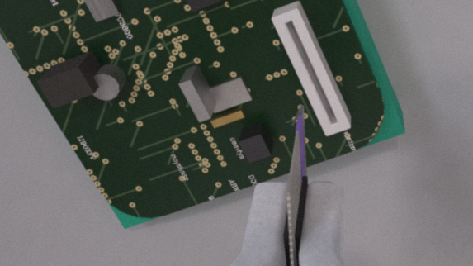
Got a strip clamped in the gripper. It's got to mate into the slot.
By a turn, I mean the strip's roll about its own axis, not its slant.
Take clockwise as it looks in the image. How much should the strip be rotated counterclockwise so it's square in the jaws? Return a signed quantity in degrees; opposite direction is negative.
+0.1
